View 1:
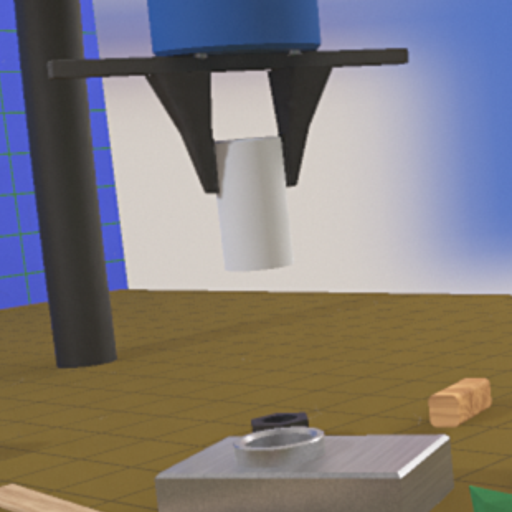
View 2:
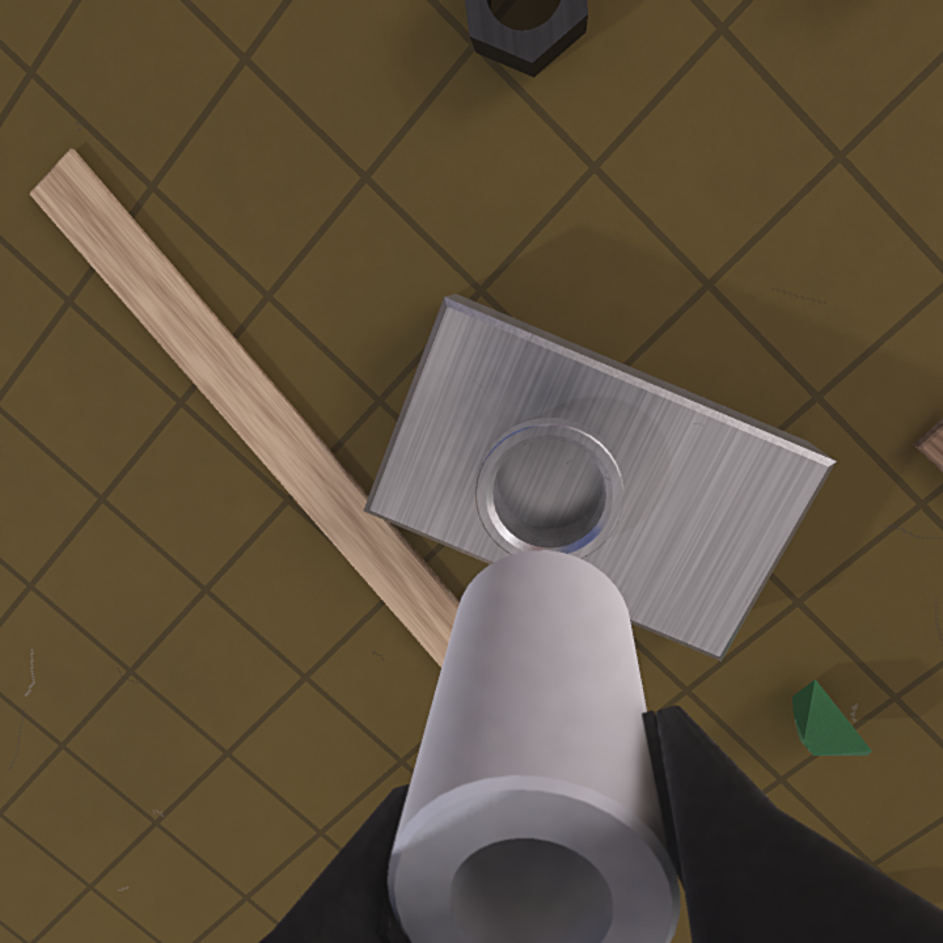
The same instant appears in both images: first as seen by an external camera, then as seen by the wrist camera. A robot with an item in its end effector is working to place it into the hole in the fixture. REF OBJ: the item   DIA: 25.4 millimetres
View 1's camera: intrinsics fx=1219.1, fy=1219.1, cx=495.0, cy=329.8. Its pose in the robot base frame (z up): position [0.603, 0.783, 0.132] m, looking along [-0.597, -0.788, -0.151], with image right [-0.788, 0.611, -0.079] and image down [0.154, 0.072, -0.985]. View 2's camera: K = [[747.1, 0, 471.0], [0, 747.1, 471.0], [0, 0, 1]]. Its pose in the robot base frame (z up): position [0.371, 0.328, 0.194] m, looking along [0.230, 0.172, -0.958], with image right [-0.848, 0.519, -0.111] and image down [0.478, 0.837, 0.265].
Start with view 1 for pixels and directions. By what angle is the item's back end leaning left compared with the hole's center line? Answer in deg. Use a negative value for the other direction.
0

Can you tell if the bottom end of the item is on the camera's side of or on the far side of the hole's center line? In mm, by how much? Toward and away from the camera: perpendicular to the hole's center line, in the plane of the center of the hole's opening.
0.0 mm

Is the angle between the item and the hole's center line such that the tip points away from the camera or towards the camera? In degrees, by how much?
away, 2°

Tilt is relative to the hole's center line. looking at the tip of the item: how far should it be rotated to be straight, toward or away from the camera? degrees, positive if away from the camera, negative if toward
-2°
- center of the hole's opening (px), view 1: (278, 437)
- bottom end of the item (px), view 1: (259, 266)
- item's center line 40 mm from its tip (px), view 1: (247, 157)
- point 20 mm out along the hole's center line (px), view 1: (273, 386)
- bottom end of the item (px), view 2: (542, 630)
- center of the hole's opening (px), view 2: (548, 496)
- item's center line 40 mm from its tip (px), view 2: (533, 842)
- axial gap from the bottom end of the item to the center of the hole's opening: 65.5 mm
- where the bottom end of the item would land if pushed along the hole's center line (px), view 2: (548, 496)
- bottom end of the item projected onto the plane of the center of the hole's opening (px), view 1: (278, 437)

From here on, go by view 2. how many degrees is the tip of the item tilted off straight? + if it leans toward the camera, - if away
+2°

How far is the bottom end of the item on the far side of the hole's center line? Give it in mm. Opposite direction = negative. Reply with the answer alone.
0.0
